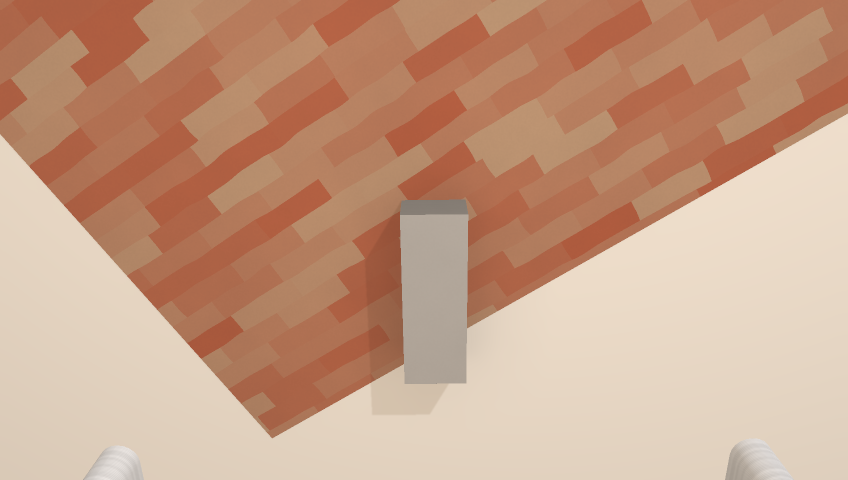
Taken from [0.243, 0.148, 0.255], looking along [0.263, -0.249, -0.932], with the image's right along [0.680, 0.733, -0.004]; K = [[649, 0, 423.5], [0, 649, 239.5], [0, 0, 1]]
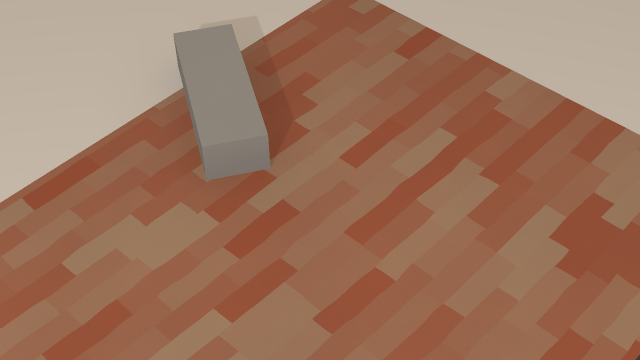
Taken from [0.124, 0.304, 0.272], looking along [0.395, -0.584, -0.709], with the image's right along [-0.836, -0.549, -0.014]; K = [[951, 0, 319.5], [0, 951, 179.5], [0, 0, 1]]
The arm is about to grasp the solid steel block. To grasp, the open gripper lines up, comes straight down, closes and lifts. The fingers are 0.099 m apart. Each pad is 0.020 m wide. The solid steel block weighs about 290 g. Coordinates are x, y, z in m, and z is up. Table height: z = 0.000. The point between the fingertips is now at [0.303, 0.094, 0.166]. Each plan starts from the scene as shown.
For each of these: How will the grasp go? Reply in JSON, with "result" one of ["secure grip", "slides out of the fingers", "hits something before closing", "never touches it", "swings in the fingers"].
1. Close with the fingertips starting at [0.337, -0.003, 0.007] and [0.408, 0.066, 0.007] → {"result": "never touches it"}
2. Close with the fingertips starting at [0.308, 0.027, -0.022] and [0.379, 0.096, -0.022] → {"result": "hits something before closing"}
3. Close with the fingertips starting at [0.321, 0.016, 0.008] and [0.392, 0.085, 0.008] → {"result": "secure grip"}
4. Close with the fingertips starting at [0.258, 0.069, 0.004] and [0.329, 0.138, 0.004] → {"result": "never touches it"}
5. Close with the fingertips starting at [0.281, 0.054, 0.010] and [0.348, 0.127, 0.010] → {"result": "secure grip"}
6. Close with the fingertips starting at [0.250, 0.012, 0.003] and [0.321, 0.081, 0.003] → {"result": "hits something before closing"}
